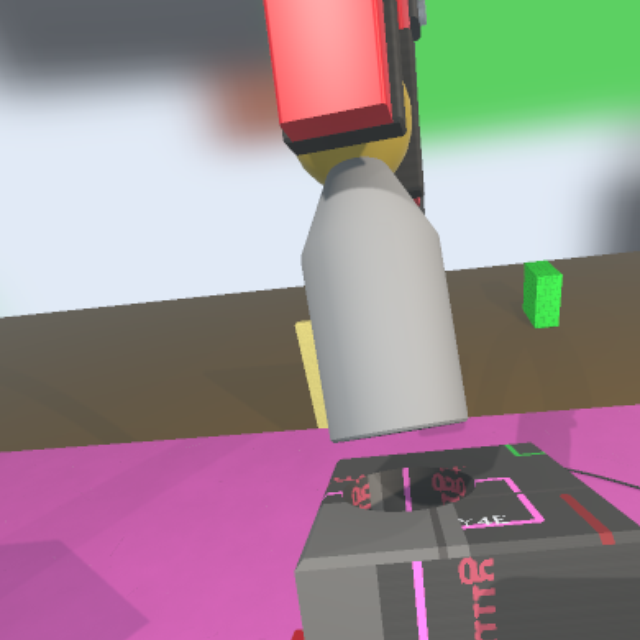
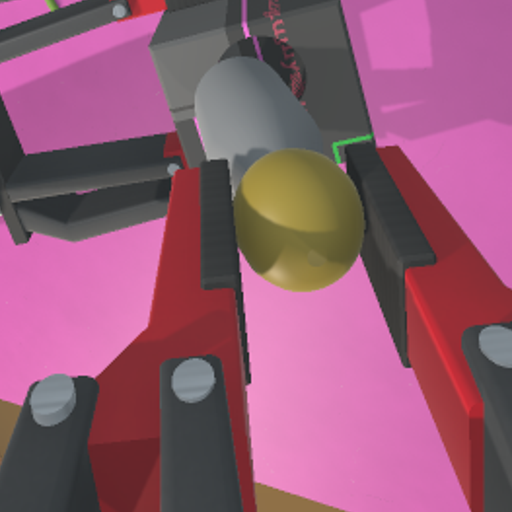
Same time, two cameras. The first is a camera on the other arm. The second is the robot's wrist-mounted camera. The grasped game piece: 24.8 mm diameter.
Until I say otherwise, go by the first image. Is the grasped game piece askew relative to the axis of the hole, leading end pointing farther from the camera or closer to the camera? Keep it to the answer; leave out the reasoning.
Closer

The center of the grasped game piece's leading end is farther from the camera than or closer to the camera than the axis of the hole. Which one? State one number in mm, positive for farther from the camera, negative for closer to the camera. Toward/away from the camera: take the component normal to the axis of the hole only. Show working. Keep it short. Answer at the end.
The first image: leading end at (399, 432), hole at (408, 486)
The second image: leading end at (240, 101), hole at (260, 78)
Let g be the gap along the axis, d the offset away from the first image's camera, and s the offset to the right in the first image
s ≈ -0.7 mm
In the first image it looks 9.8 mm out along the axis: 0.95 g + 0.32 d = 9.8
In the second image it looks -5.7 mm across the axis (right is positive): 0.98 d + 0.21 s = -5.7
Solving: g = 12.2 mm, d = -5.7 mm
=> -5.7

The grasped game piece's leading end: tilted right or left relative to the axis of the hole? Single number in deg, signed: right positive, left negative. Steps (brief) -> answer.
Leading end at (399, 432)
30 mm back along its center line: (372, 266)
If it were straight, that would be at (384, 254)
The difference has a component of 13.1 px left
At about 5.84 px/mm, that's 13.1 / 5.84 = 2.2 mm
Its tail end leans asin(2.2 / 30) = 4° that way, so its leading end points right
=> 4

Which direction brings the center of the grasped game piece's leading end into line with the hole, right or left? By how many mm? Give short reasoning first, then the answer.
Leading end at (399, 432), hole at (408, 486)
Gap along the axis ≈ 12.2 mm
Pushed straight in, it lands at (405, 496)
Its miss has a component of 3.9 px left
Scale that way ≈ 5.23 px/mm
Offset = 3.9 / 5.23 = 0.7 mm
=> 0.7 mm right

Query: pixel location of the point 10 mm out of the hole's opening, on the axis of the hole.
(404, 437)

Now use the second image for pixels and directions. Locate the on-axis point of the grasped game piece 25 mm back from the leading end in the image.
(259, 140)

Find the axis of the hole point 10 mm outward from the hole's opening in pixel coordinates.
(261, 95)

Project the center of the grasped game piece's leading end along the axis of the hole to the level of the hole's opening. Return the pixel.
(240, 80)

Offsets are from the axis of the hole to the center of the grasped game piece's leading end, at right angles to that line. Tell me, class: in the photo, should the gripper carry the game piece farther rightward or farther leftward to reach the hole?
It should carry it farther rightward.

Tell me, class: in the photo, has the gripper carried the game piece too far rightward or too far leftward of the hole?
It has carried it too far leftward.
